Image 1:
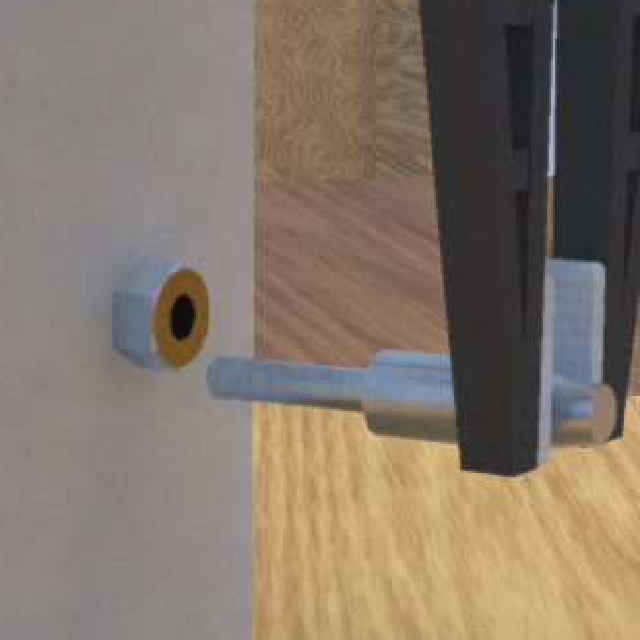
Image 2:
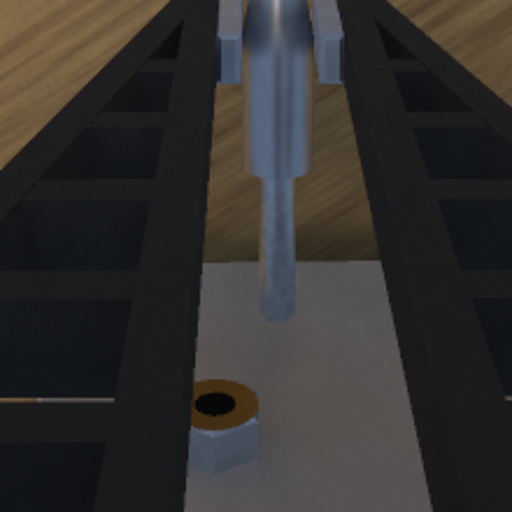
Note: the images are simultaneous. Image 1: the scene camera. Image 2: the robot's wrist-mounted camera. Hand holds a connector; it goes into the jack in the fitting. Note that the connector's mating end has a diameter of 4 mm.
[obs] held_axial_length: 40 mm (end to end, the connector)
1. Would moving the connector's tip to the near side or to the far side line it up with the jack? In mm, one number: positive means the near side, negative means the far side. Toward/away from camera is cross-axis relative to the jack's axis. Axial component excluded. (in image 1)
-6.1
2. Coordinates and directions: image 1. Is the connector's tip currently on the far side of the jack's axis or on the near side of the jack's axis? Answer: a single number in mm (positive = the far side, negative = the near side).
-6.1
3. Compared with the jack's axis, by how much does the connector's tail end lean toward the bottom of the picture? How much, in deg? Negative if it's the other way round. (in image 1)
-0.9
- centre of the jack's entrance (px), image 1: (182, 317)
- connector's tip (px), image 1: (214, 376)
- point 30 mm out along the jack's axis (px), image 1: (458, 346)
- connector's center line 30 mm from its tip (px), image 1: (503, 404)
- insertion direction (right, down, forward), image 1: [-0.86, -0.08, 0.50]
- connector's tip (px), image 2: (277, 316)
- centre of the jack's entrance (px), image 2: (215, 404)
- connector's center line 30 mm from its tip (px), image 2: (277, 59)
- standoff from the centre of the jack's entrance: 8.2 mm
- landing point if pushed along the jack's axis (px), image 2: (277, 383)
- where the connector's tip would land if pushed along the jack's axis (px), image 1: (140, 367)
